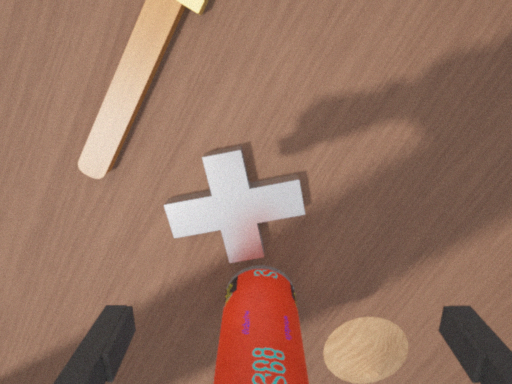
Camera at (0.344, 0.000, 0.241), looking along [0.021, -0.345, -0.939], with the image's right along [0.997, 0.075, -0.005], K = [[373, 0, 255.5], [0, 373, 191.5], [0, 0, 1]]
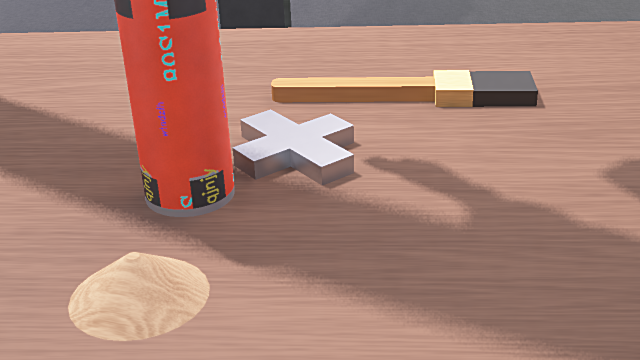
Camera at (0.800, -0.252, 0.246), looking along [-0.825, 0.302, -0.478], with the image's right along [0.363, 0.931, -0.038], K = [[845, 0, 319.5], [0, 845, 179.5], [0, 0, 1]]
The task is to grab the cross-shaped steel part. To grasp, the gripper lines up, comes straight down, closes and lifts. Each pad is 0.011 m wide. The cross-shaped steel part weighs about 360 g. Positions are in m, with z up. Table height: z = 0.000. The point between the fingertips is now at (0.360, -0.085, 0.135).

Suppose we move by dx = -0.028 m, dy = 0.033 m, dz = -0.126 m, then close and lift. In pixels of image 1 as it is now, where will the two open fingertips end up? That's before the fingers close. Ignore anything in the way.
(149, 140) and (317, 140)

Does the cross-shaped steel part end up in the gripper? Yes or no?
No

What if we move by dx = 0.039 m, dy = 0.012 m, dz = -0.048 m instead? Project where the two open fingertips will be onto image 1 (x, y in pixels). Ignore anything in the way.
(251, 232) and (483, 232)

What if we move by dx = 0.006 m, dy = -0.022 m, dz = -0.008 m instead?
(158, 352) and (431, 352)
